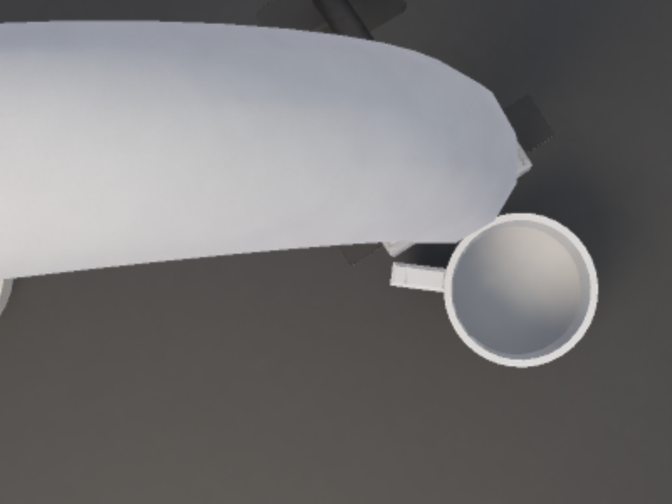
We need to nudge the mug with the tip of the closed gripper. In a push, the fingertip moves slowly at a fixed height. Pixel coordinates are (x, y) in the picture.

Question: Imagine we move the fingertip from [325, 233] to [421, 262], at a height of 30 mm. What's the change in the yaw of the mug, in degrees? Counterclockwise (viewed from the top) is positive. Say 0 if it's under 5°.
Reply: 0
